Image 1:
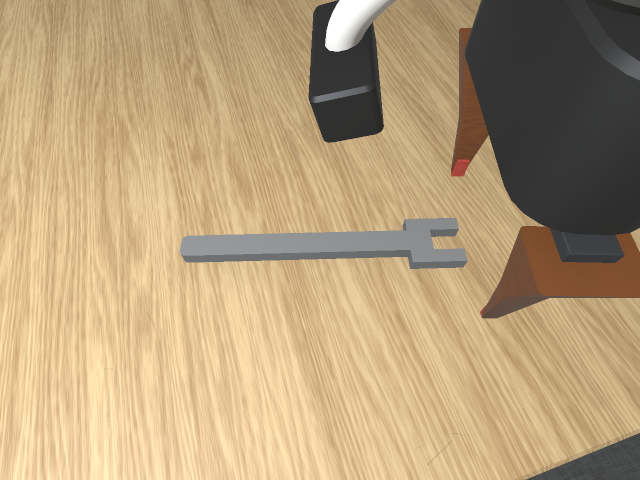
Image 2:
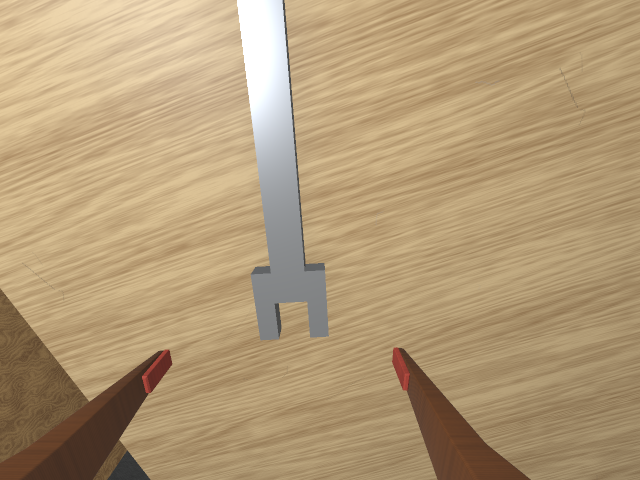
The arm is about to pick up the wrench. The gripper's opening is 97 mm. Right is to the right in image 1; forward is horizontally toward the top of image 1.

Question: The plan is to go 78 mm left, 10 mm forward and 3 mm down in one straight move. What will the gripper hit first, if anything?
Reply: Nothing
